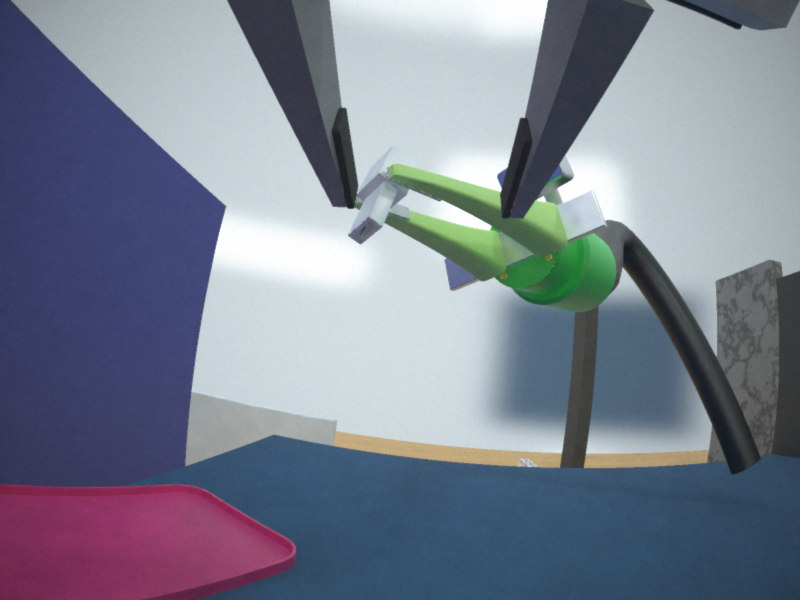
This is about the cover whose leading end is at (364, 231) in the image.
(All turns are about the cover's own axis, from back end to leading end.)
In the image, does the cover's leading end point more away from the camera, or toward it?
Toward
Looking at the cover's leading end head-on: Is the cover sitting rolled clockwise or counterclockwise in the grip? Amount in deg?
Counterclockwise, 6°
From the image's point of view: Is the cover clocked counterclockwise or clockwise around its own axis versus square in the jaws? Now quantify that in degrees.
Counterclockwise, 6°
